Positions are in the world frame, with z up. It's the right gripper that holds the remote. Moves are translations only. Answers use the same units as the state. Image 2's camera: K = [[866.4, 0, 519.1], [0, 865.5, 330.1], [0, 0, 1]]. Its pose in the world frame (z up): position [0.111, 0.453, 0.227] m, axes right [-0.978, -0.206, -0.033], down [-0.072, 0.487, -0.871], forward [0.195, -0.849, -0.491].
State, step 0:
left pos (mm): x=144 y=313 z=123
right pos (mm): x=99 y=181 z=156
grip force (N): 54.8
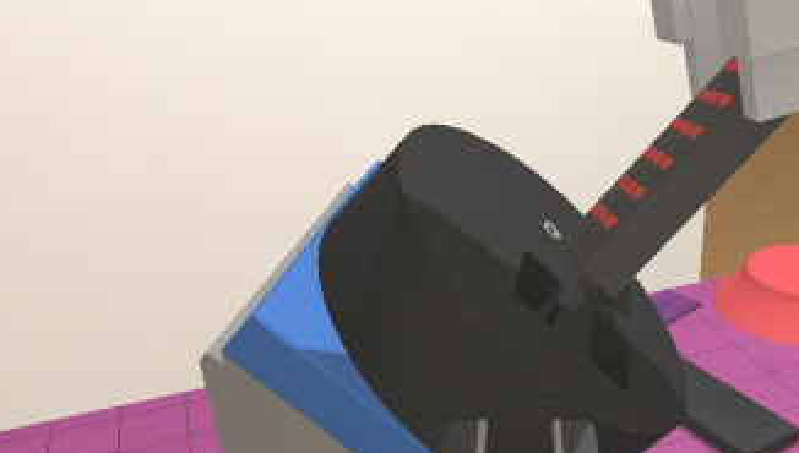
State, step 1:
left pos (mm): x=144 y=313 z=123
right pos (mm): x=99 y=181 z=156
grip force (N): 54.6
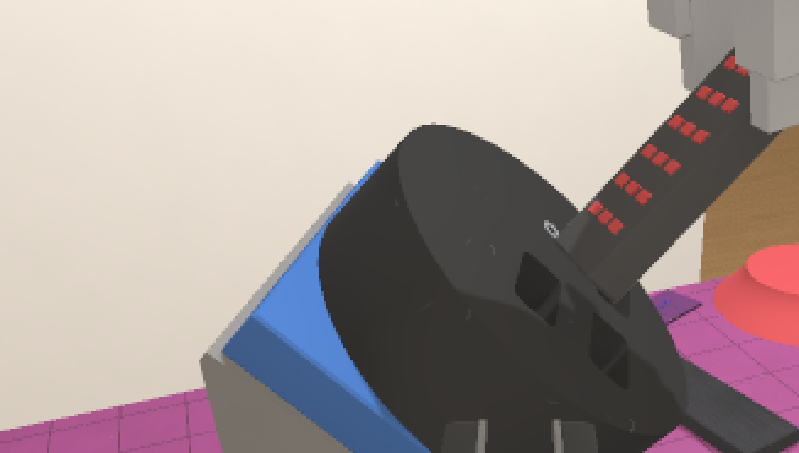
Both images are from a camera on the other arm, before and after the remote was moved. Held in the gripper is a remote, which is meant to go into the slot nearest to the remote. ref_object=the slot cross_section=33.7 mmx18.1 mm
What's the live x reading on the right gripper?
99 mm
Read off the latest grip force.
54.6 N
